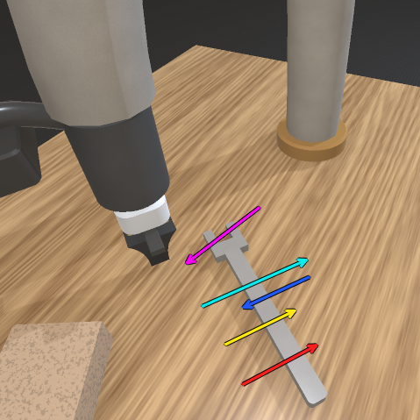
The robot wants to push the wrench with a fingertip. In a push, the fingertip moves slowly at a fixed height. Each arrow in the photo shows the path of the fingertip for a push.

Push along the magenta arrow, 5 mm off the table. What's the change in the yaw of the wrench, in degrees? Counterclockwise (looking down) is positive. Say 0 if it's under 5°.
34
